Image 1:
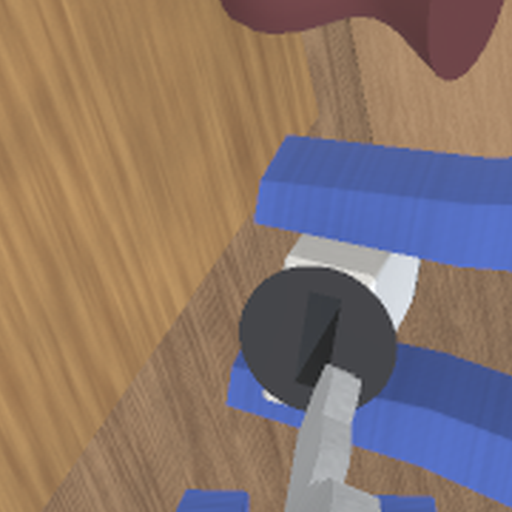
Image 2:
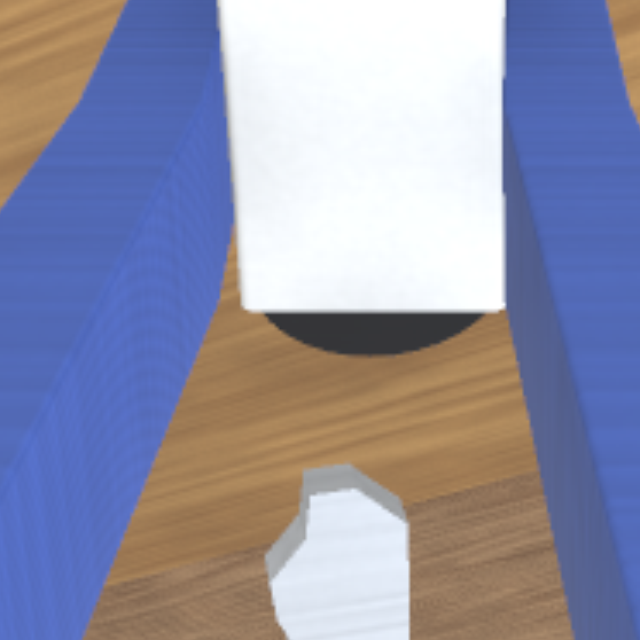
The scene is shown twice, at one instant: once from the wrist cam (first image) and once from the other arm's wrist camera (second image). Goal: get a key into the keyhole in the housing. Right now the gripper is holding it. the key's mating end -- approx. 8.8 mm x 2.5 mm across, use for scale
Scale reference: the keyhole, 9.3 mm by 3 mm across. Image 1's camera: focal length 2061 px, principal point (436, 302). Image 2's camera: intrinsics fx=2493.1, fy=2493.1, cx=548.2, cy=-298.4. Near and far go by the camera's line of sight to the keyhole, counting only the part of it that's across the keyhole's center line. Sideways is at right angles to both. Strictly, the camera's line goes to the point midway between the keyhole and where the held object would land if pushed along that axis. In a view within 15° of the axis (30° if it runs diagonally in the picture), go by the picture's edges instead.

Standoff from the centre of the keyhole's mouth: 12.6 mm

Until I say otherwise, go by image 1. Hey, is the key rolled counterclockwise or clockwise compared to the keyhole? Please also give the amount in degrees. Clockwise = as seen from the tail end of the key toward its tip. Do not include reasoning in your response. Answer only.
14° clockwise

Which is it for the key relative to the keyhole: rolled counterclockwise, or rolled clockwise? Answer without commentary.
Clockwise
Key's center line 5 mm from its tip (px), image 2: (331, 550)

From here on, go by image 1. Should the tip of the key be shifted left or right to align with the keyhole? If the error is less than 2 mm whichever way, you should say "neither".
Left

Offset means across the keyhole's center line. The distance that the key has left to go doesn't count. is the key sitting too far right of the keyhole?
yes
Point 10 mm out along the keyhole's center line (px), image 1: (289, 387)
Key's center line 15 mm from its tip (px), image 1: (321, 468)
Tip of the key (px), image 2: (329, 479)
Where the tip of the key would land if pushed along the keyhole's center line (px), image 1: (367, 322)

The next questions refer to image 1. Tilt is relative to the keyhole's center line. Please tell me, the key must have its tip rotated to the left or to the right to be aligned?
To the right.

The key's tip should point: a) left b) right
b
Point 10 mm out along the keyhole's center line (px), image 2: (383, 393)
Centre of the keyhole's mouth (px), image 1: (317, 341)
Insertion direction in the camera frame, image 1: [0.19, -0.39, 0.90]
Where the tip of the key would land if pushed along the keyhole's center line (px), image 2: (319, 314)

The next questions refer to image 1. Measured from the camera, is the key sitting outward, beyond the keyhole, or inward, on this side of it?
Inward

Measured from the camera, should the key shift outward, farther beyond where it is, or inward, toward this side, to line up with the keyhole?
Outward
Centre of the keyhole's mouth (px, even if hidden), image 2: (378, 263)
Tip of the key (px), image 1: (334, 381)
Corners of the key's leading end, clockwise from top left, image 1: (326, 363), (353, 374), (341, 399), (314, 389)
